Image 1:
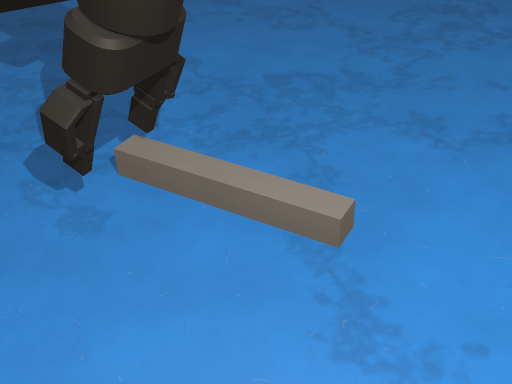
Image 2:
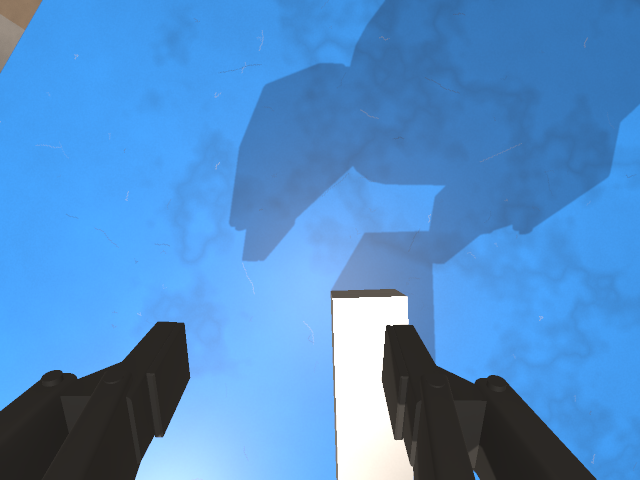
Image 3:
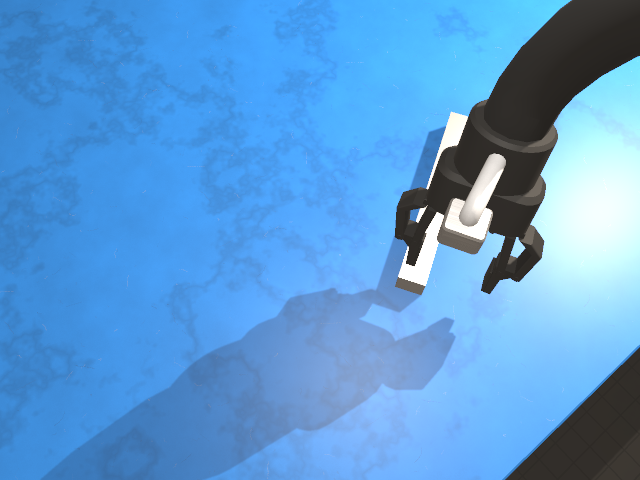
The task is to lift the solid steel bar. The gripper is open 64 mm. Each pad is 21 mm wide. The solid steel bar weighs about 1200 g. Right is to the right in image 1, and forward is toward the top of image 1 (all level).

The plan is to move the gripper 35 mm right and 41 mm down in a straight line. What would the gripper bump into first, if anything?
The solid steel bar
